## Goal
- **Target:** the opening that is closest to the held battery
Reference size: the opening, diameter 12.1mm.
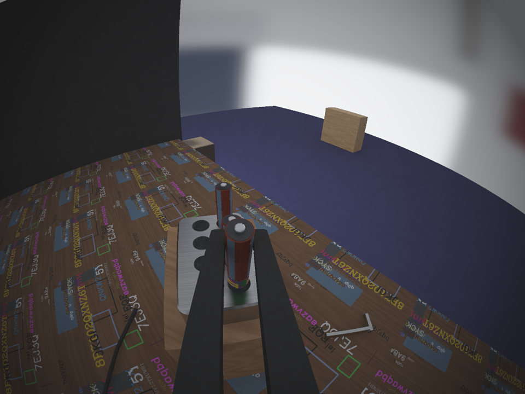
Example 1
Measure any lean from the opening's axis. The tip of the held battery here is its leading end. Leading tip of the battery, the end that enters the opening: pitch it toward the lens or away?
Toward the lens

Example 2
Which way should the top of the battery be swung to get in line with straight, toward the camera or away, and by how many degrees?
Away from the camera, 13°
